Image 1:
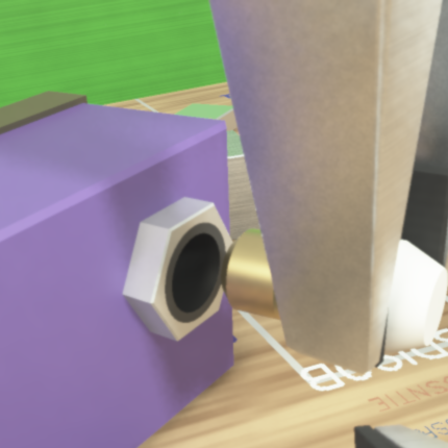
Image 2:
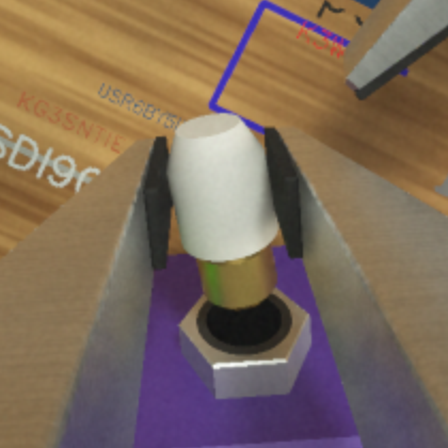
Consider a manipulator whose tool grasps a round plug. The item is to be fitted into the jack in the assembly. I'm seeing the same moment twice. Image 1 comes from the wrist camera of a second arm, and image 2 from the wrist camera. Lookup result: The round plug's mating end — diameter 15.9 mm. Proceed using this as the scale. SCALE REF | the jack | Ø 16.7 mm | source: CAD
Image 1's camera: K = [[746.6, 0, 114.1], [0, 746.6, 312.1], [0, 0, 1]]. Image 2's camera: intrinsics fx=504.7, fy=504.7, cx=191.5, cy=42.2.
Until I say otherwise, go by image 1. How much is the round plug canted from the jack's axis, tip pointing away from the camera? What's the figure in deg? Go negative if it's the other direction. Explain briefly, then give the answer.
Tip at (234, 267)
30 mm back along its center line: (392, 298)
If it were straight, that would be at (385, 307)
The difference has a component of 5.3 px away from the camera
At about 1.99 px/mm, that's 5.3 / 1.99 = 2.7 mm
Its rear end leans asin(2.7 / 30) = 5° that way, so its tip points towards the camera
Final answer: -5
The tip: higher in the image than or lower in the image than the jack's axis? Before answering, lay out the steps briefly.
Tip at (234, 267), jack at (196, 273)
Gap along the axis ≈ 9.2 mm
Pushed straight in, it lands at (195, 257)
Its miss has a component of 15.3 px up in the image
Scale that way ≈ 4.98 px/mm
Offset = 15.3 / 4.98 = 3.1 mm
Final answer: higher
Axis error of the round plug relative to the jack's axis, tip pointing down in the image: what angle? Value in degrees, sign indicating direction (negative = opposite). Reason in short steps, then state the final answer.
Tip at (234, 267)
30 mm back along its center line: (392, 298)
If it were straight, that would be at (385, 307)
The difference has a component of 10.2 px up in the image
At about 5.92 px/mm, that's 10.2 / 5.92 = 1.7 mm
Its rear end leans asin(1.7 / 30) = 3° that way, so its tip points down in the image
Final answer: 3
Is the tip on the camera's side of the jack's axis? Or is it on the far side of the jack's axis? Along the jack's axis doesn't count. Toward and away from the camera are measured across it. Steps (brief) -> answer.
Image 1: tip at (234, 267), jack at (196, 273)
Image 2: tip at (241, 291), jack at (243, 318)
Let g be the gap along the axis, d the offset away from image 1's camera, and s the offset downward in image 1
s ≈ -3.1 mm
In image 1 it looks 6.7 mm out along the axis: 0.84 g + 0.54 d + 0.01 s = 6.7
In image 2 it looks 0.1 mm across the axis (right is positive): -0.86 d + 0.51 s = 0.1
Solving: g = 9.3 mm, d = -2.0 mm
Final answer: camera's side
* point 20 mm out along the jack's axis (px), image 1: (283, 297)
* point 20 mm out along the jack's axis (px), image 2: (236, 234)
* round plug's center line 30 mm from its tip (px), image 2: (214, 158)
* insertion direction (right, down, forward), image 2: [0.09, 0.98, 0.16]
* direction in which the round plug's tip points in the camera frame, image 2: [0.20, 0.97, 0.16]
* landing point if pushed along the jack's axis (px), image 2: (245, 330)
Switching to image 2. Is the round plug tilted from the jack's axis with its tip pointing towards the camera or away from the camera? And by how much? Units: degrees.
0°
